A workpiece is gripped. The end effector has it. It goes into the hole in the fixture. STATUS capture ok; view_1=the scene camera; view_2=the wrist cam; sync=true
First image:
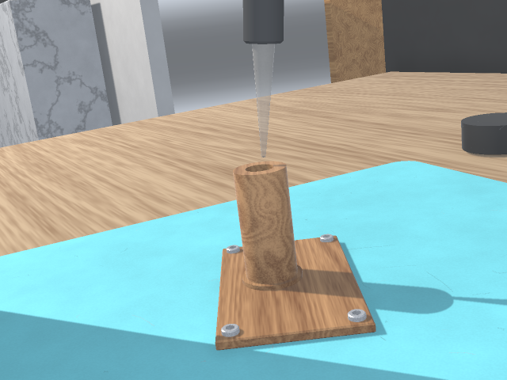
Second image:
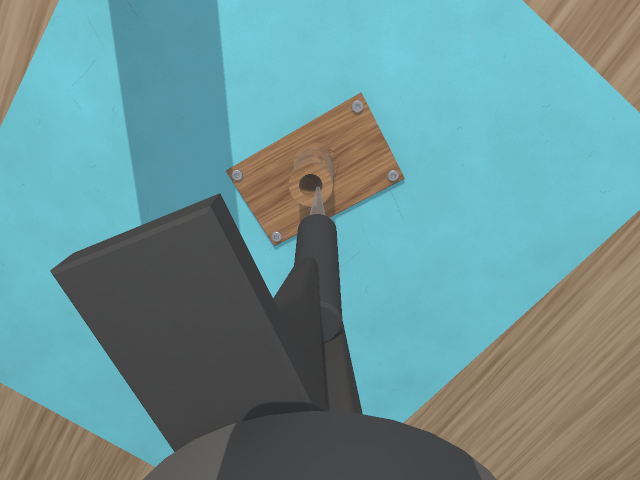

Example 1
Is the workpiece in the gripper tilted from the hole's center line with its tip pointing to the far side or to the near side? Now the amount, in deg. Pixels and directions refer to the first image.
far side, 1°
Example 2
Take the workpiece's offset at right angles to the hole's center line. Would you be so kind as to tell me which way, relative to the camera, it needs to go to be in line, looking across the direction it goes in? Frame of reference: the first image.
Toward the camera
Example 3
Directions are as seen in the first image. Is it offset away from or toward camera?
Away
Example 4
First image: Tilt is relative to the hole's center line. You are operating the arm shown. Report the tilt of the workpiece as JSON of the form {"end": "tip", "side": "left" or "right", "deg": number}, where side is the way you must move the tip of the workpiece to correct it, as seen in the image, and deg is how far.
{"end": "tip", "side": "right", "deg": 6}
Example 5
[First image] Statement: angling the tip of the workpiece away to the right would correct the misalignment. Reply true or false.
true
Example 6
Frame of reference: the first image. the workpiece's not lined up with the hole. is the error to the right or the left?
to the right
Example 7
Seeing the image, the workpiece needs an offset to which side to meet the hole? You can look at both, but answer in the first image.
The left
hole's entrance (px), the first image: [259, 167]
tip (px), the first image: [263, 156]
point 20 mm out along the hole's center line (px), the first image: [253, 119]
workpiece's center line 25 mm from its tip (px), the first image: [263, 96]
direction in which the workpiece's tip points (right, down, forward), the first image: [0.01, 0.96, 0.28]
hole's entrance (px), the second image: [310, 185]
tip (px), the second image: [318, 188]
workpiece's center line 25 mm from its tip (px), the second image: [317, 209]
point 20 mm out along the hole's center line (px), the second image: [308, 197]
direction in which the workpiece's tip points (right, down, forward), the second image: [0.00, -0.47, 0.88]
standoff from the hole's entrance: 4 mm
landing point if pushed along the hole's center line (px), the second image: [318, 186]
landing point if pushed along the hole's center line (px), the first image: [264, 165]
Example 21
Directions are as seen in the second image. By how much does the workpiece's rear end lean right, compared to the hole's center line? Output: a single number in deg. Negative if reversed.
3
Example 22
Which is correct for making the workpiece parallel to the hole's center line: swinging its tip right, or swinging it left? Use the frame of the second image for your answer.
right
